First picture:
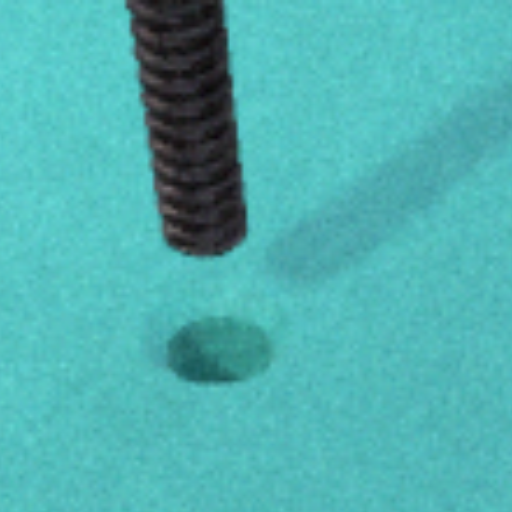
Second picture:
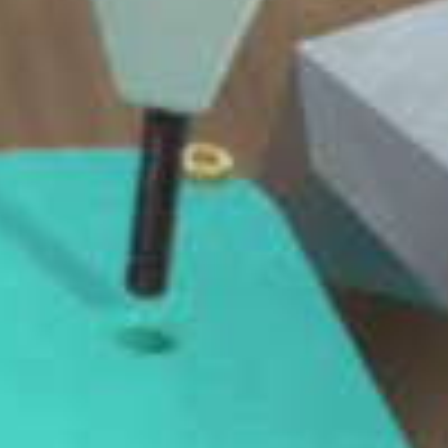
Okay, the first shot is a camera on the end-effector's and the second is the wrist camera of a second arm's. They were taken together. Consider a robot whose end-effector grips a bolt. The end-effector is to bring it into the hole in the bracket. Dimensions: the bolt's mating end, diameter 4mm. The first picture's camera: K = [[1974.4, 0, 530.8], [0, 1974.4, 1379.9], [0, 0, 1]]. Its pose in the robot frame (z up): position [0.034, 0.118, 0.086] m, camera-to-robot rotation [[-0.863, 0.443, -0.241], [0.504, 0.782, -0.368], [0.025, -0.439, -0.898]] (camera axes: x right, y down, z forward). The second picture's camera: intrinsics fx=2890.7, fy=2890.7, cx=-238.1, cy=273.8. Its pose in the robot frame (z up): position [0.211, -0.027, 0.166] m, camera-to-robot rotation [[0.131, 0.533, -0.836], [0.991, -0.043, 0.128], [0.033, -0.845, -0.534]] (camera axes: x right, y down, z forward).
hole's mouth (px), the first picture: [217, 333]
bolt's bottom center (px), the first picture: [204, 232]
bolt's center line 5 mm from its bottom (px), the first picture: [190, 117]
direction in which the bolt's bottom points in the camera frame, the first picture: [-0.03, 0.44, 0.90]
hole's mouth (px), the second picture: [146, 332]
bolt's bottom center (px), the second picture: [145, 289]
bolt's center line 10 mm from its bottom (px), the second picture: [157, 191]
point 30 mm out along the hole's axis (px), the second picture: [183, 32]
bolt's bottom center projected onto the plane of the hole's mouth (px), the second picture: [140, 331]
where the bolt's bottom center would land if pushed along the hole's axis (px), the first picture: [216, 324]
